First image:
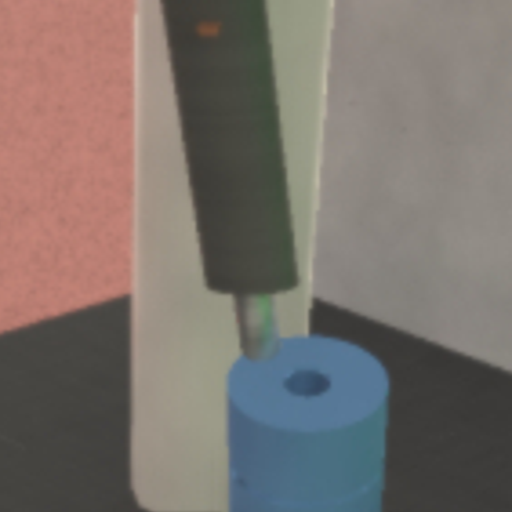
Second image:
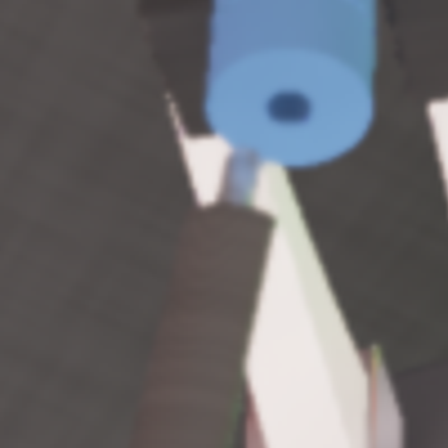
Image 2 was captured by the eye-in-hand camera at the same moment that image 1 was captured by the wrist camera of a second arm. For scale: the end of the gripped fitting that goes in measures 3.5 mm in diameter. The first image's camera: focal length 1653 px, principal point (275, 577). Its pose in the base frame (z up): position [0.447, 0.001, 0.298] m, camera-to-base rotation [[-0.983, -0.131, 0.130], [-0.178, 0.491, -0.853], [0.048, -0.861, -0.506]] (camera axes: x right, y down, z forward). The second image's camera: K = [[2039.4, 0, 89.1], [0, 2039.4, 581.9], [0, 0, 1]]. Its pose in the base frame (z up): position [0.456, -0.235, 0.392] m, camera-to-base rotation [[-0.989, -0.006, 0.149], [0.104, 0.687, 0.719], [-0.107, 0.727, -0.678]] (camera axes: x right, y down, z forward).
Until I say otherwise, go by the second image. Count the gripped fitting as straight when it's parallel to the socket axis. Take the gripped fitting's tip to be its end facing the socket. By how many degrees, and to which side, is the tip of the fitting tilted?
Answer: 7° to the right
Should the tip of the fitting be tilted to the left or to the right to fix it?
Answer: The tip should be tilted to the left.
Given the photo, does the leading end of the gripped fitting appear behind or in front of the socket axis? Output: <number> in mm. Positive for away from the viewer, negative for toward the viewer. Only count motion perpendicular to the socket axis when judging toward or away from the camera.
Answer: 2.2
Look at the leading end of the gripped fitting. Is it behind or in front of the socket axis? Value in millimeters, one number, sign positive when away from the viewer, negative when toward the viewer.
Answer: 2.2
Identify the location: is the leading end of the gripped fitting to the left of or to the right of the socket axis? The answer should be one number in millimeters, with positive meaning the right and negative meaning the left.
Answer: -3.6
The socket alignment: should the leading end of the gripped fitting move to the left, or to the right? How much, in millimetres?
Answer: Right, 3.6 mm
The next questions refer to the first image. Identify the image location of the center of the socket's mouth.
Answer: (307, 382)
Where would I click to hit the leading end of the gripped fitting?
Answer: (261, 351)
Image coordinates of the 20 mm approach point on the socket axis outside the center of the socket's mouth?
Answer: (310, 179)
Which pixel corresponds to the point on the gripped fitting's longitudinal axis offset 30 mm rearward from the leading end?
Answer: (215, 15)
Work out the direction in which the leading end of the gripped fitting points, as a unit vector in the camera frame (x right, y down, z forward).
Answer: [0.11, 0.75, 0.65]
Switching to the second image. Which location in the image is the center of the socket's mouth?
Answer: (288, 109)
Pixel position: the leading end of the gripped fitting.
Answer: (244, 158)
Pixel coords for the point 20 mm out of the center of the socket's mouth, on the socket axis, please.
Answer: (279, 288)
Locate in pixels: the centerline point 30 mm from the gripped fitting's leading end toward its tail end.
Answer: (182, 435)
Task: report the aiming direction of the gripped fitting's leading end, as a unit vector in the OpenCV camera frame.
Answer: [0.20, -0.84, 0.50]
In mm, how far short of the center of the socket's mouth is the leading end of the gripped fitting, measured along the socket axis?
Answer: 4.0 mm
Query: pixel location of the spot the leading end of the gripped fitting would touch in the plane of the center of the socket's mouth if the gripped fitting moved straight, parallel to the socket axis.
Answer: (247, 124)
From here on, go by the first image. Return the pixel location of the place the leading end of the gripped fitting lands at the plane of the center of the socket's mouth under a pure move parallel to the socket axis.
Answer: (261, 389)
